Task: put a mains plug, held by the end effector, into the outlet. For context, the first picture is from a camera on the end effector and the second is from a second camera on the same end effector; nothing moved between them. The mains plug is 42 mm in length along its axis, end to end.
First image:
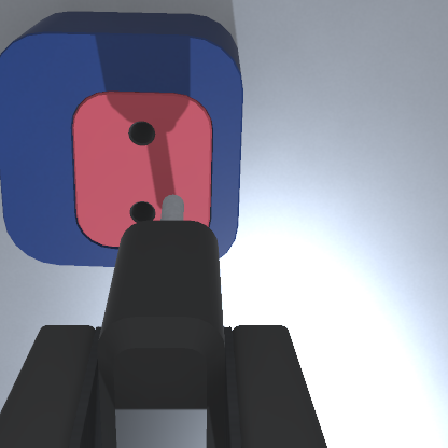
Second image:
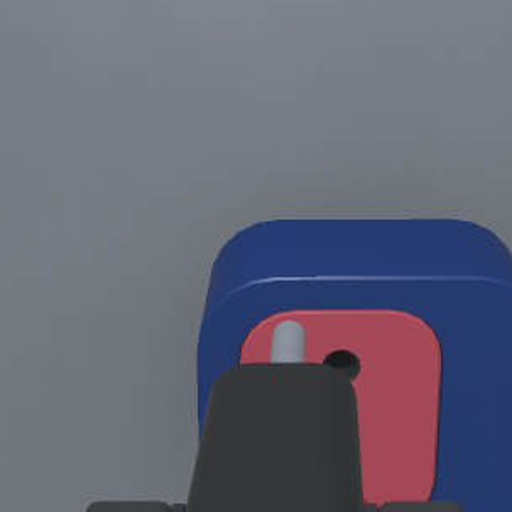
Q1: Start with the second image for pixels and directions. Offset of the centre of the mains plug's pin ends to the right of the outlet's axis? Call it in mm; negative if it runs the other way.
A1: -7.0
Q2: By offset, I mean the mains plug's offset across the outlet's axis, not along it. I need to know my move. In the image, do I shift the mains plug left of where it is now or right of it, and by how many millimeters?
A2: Right of it, 7.0 mm
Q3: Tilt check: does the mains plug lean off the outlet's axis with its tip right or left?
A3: right
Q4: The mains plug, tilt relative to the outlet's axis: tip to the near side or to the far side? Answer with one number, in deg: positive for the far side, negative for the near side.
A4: -0.6
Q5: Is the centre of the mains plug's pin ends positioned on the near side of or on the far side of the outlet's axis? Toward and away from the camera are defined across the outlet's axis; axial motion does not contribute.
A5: near side
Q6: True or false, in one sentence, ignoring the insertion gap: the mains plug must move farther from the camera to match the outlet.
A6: True, it must move farther from the camera.
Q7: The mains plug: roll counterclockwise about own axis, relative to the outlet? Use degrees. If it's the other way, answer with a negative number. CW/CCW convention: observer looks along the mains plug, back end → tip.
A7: +0.8
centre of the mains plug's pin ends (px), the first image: (173, 244)
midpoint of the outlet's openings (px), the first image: (142, 174)
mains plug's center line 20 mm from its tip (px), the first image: (169, 316)
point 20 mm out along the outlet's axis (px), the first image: (127, 228)
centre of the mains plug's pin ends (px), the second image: (290, 395)
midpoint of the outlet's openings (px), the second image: (339, 423)
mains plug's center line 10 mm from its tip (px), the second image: (287, 445)
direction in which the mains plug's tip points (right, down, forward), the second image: [0.00, -0.24, 0.97]
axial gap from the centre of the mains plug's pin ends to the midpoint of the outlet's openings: 8.7 mm
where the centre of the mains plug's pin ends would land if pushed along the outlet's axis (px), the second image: (290, 358)
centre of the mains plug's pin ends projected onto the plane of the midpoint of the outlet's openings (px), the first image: (176, 220)
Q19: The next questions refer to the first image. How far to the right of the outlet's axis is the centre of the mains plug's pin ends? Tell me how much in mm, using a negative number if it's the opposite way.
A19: +9.2
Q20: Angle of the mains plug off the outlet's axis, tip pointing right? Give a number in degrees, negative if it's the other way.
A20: -1.9
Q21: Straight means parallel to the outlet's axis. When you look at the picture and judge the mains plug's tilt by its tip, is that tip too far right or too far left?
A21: The tip is too far left.
